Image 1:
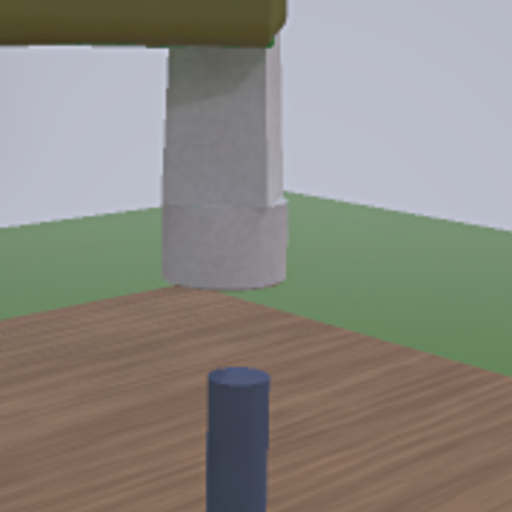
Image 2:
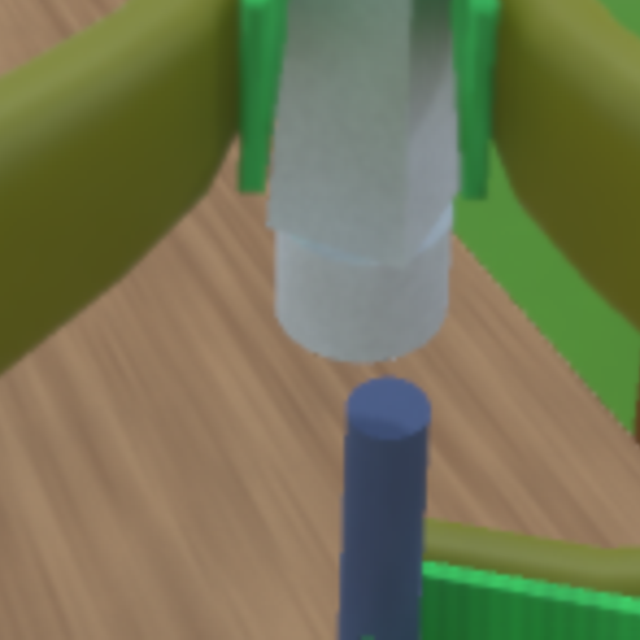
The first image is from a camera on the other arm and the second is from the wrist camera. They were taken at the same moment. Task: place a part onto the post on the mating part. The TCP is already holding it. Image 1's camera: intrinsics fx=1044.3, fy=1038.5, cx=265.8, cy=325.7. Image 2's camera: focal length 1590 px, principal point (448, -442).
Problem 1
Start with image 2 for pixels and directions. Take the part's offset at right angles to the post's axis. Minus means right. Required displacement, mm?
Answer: -2.4 mm
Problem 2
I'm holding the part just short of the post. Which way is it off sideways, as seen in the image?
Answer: Left.
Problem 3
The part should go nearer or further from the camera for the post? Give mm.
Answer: Further, 1.3 mm.
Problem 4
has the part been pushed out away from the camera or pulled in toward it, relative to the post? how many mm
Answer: pulled in toward the camera, 1.3 mm
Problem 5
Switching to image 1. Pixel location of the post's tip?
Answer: (238, 375)
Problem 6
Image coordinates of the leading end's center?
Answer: (223, 278)
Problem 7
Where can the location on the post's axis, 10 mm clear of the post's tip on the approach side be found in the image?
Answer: (240, 282)
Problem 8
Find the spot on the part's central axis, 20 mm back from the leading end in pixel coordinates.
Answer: (226, 82)
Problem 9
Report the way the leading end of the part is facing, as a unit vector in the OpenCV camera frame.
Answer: [-0.02, 0.97, 0.25]
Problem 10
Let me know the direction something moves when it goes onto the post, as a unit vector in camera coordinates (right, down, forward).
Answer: [-0.02, 0.97, 0.25]
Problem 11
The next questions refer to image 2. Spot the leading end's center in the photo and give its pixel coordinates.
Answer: (361, 304)
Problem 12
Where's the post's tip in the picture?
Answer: (388, 407)
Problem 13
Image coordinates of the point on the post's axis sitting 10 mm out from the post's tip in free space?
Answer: (393, 294)
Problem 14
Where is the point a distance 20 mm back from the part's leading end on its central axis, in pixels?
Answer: (371, 64)
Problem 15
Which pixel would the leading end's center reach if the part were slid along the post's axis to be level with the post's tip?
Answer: (357, 418)
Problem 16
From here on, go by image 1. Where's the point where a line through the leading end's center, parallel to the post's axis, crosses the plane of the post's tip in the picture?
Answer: (222, 369)
